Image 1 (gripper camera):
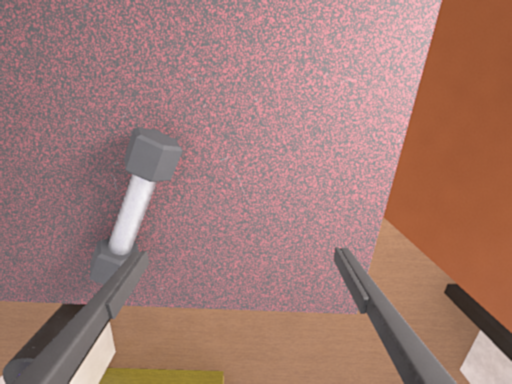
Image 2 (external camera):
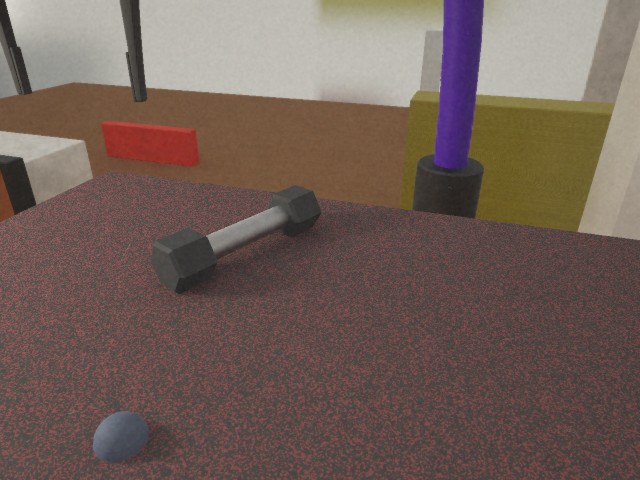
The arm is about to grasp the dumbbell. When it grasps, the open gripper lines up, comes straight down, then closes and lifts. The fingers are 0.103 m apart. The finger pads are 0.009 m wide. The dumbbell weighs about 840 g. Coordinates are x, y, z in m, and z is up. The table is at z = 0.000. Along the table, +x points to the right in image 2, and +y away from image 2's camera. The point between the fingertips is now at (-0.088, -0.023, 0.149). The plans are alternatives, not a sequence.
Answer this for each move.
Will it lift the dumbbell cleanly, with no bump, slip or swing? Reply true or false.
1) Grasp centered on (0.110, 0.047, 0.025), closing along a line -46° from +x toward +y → false
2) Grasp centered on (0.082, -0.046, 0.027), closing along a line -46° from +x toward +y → false
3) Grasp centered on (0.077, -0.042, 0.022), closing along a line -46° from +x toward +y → false
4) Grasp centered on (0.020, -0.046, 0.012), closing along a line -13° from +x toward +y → false
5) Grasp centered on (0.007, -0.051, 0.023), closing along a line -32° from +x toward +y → false
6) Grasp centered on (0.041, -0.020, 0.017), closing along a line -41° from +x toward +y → true
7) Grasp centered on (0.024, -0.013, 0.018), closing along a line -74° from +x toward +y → false
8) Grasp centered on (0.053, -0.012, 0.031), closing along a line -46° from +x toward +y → false
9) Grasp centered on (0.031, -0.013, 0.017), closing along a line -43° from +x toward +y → true
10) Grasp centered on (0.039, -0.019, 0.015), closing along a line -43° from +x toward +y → true
